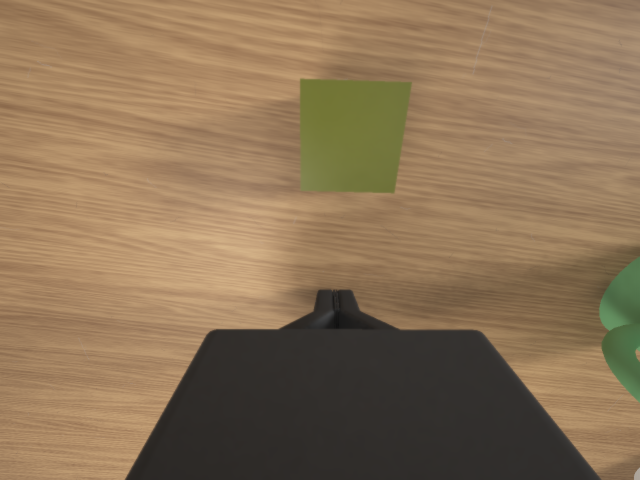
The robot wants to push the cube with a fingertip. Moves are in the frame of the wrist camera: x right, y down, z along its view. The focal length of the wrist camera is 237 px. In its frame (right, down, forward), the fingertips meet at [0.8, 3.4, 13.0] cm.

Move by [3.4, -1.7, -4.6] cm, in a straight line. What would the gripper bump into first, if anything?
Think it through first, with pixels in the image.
Path of the gripper's tip: [334, 302] to [438, 287]
Height above the table: 0.6 cm to 4.0 cm
Nothing is in the way.
Answer: Nothing
